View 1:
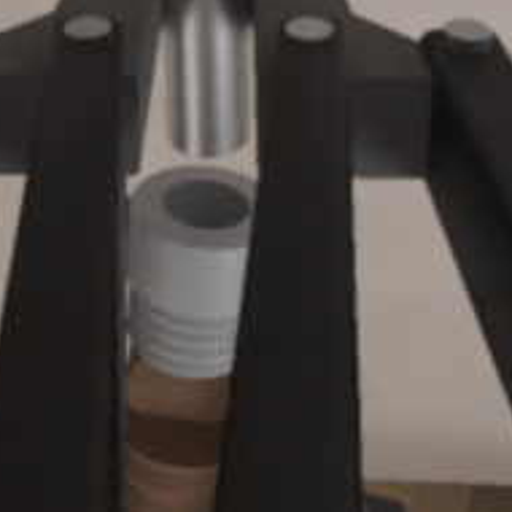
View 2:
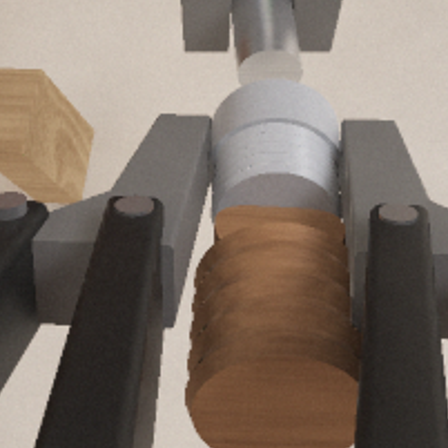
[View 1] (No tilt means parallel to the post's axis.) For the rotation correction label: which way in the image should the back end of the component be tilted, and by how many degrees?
Right, 6°
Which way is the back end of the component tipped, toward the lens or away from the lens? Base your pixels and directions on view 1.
Toward the lens
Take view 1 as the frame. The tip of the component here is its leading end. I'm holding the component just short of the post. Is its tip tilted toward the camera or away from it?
Away from the camera.
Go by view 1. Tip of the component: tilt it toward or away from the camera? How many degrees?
Toward, 11°
